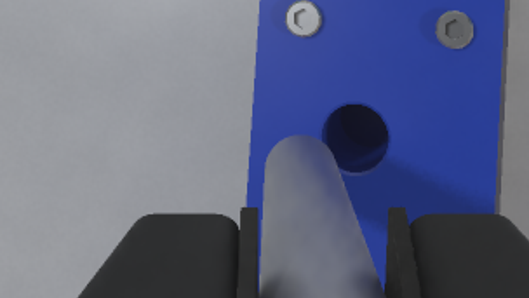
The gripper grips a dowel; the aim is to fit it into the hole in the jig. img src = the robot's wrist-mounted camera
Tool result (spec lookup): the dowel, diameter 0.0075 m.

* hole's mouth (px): [354, 138]
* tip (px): [300, 171]
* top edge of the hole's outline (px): [354, 104]
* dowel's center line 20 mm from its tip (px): [307, 211]
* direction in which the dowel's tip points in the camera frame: [0.00, 0.10, 1.00]
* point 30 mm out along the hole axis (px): [322, 185]
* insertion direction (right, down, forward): [0.17, 0.10, 0.98]
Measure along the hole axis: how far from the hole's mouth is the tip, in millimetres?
Unclear from nearly end-on: about 12 to 26 mm. A look from the side would help.
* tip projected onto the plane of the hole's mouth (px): [319, 150]
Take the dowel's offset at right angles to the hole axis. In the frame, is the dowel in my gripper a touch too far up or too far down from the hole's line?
down
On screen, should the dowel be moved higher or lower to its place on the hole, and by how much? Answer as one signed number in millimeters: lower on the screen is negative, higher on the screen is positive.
+1 mm
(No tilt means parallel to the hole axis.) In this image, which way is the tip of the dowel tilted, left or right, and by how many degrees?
Left, 10 degrees
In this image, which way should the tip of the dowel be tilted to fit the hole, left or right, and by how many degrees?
Right, 10 degrees
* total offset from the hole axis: 4 mm
